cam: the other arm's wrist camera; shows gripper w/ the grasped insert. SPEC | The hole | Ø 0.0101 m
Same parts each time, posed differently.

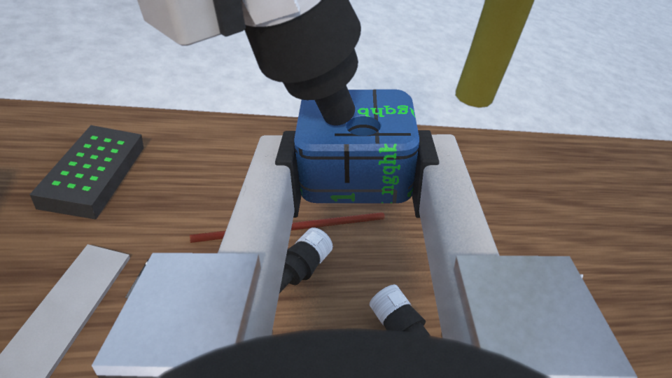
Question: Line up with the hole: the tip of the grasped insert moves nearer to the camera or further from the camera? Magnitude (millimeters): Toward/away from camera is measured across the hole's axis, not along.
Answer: Nearer, 1.5 mm
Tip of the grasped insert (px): (339, 113)
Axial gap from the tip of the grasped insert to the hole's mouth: 3.1 mm

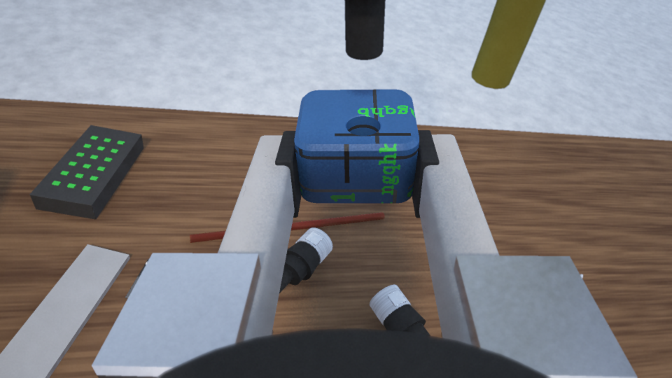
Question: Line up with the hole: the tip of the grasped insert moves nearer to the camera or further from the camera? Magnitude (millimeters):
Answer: 0.0 mm
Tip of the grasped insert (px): (364, 51)
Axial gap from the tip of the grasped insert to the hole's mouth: 22.6 mm

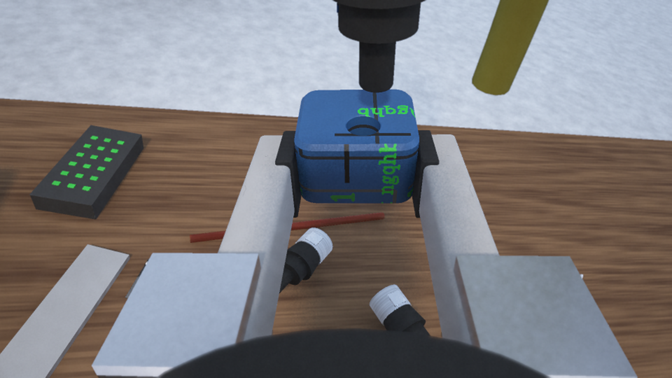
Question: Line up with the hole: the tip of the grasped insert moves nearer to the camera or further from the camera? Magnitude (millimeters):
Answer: Nearer, 3.8 mm
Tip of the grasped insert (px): (376, 84)
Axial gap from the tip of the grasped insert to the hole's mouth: 11.2 mm

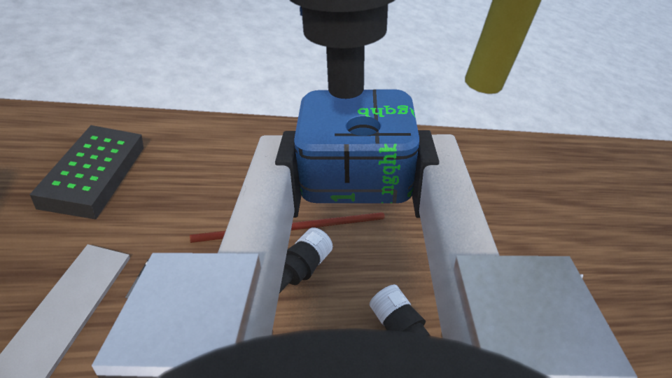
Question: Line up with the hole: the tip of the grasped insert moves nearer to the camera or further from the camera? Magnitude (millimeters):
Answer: Further, 2.2 mm
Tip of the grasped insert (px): (346, 89)
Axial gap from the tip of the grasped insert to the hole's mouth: 12.9 mm

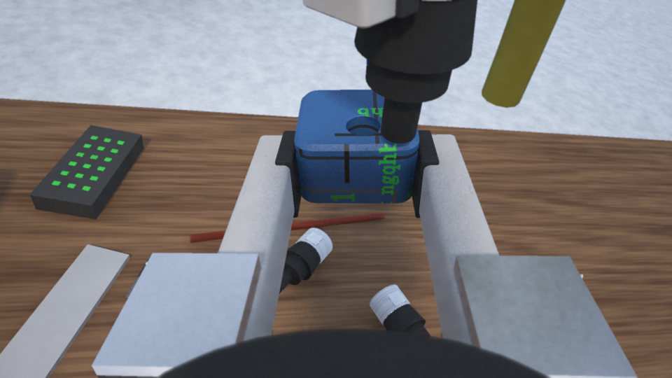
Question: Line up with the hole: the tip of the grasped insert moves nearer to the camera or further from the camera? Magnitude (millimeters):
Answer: Further, 7.8 mm
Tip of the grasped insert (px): (398, 132)
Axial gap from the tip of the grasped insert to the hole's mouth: 3.1 mm

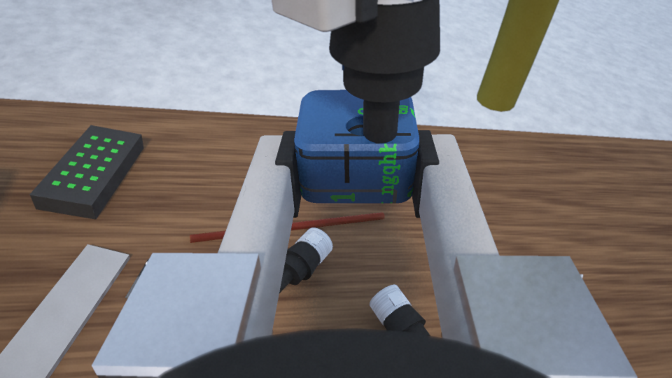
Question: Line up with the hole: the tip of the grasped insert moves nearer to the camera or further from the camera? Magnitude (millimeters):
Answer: Further, 4.3 mm
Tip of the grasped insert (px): (380, 133)
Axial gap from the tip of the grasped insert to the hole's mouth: 0.1 mm

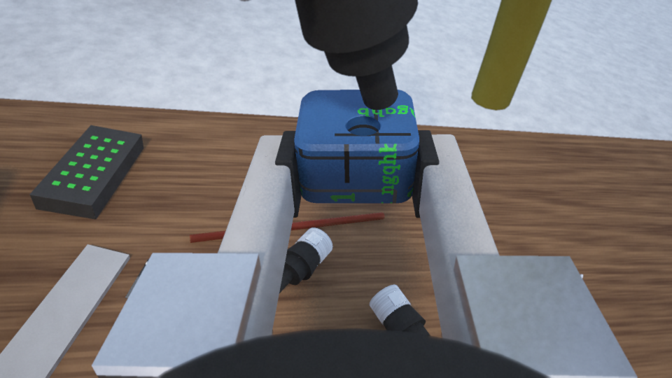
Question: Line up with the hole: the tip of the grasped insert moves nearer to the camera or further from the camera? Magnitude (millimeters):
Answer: Further, 1.9 mm
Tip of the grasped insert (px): (380, 97)
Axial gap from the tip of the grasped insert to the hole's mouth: 10.3 mm

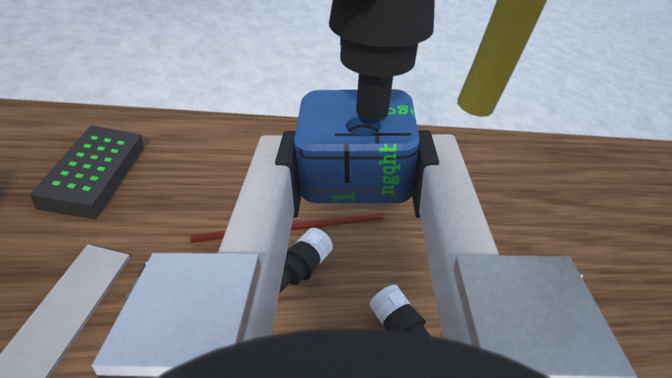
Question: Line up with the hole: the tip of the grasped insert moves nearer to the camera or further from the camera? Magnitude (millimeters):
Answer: Nearer, 4.4 mm
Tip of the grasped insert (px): (372, 111)
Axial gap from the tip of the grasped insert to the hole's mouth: 1.8 mm
